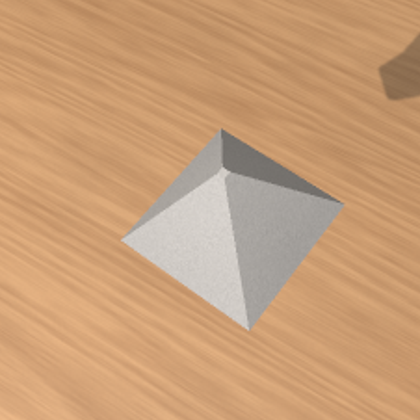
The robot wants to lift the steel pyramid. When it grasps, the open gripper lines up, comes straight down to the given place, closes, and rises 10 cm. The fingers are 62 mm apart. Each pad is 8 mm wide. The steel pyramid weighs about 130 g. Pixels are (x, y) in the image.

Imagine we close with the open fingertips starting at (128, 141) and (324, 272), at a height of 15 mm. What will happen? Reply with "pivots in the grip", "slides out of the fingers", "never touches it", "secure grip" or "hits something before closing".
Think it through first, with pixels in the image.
Way in: clear.
The fingers overlap it by 12 mm from their tips.
They meet a corner or a slope.
That's too steep for friction to hold.
Answer: slides out of the fingers
